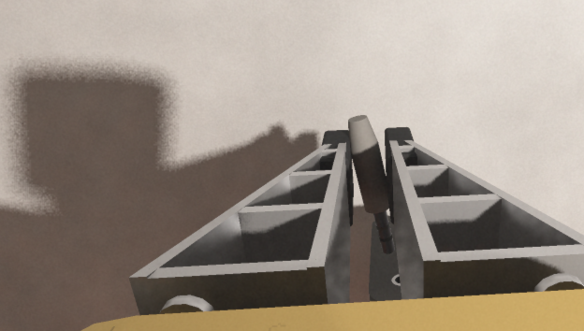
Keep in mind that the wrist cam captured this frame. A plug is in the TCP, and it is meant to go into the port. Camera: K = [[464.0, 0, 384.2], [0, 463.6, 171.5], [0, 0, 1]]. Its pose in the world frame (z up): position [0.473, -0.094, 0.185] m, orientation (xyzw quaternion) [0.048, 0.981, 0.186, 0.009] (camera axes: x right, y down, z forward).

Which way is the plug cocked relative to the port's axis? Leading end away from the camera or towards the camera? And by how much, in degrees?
2 degrees away

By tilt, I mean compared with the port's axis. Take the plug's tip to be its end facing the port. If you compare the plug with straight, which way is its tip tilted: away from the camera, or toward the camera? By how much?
Away from the camera, 2 degrees

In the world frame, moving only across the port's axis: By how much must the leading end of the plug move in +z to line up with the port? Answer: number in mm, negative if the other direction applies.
-2.1

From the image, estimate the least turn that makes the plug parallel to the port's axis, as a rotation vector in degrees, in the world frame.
[2, 0, -6]

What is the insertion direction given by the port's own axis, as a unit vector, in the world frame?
[0.00, 1.00, 0.00]

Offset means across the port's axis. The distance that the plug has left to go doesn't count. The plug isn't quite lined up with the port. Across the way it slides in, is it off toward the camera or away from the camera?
toward

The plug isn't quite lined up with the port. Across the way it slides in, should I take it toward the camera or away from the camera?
away
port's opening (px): [401, 279]
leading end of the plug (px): [389, 251]
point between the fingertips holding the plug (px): [368, 159]
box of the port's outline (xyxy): [395, 275, 408, 283]
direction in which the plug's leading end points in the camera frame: [0.20, 0.90, 0.39]

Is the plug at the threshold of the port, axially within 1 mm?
no
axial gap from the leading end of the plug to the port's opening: 10.9 mm
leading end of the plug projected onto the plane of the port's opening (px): [392, 284]
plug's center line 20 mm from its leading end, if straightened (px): [381, 183]
